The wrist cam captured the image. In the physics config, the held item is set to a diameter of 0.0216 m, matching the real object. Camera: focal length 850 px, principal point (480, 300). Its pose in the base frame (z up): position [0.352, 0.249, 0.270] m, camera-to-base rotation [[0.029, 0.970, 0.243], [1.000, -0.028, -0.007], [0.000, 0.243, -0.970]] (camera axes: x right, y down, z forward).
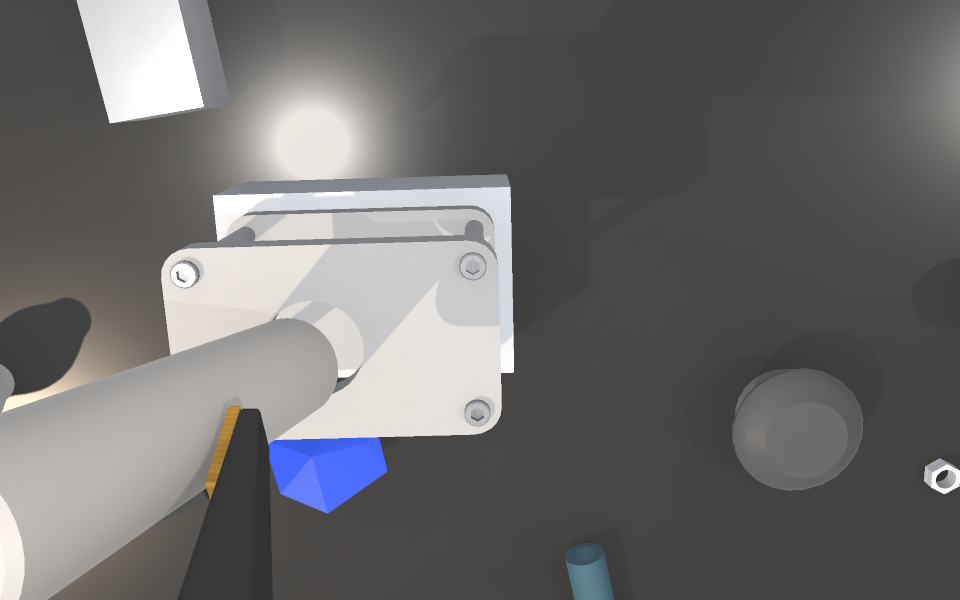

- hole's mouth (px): (313, 349)
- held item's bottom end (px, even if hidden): (291, 367)
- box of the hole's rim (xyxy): [263, 301, 363, 396]
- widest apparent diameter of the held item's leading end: 89 px
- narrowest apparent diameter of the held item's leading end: 83 px
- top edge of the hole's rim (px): (311, 300)
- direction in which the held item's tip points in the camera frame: [0.15, -0.11, 0.98]
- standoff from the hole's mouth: 5.1 mm
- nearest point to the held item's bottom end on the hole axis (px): (309, 356)
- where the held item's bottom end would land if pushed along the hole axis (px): (296, 359)
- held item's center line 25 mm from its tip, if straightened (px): (262, 409)
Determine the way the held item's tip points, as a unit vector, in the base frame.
[0.14, 0.14, -0.98]
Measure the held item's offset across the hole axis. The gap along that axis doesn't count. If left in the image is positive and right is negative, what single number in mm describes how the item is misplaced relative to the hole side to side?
+4.0 mm
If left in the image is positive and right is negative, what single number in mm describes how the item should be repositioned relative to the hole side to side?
-4.0 mm
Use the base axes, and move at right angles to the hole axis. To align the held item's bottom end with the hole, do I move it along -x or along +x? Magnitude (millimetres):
-x, 2.3 mm
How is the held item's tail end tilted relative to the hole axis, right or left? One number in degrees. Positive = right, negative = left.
-8.3
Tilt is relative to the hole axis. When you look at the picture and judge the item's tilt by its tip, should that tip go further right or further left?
The tip should go further left.
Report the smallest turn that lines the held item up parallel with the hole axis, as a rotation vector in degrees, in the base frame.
[-8, 8, 0]
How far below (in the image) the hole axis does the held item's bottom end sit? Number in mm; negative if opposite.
2.4
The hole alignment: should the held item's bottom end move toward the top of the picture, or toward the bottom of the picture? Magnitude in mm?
up, 2.4 mm
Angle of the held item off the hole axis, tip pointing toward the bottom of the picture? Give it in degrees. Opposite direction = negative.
7.8
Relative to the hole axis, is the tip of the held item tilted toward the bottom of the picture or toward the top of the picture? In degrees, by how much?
down, 7.8 degrees
